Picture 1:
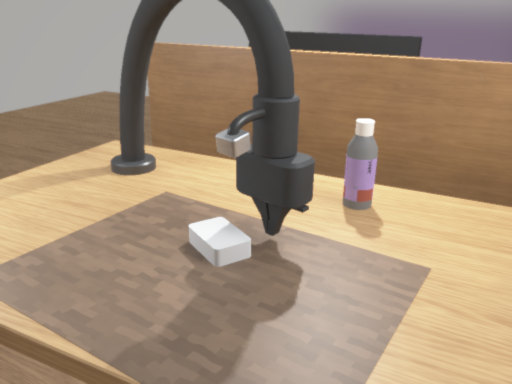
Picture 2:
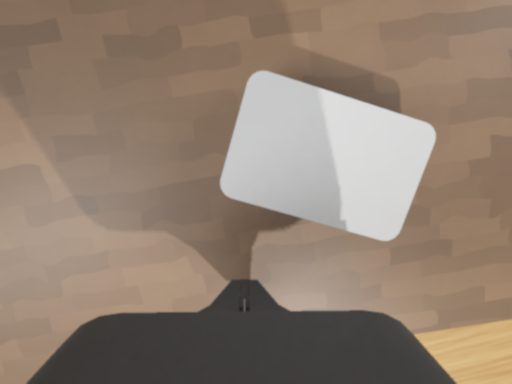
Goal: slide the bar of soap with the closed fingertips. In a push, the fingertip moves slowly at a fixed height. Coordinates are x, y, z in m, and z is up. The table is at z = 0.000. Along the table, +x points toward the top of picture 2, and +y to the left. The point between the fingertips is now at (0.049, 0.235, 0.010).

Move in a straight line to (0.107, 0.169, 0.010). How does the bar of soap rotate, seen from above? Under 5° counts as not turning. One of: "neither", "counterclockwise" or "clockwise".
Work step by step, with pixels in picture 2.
The push goes from (244, 291) to (375, 182).
In picture 2, it goes mostly right.
The center of mass is at (320, 159).
The push's line passes below the center of mass.
Pushing right, below the center of mass, turns it counterclockwise.
Answer: counterclockwise
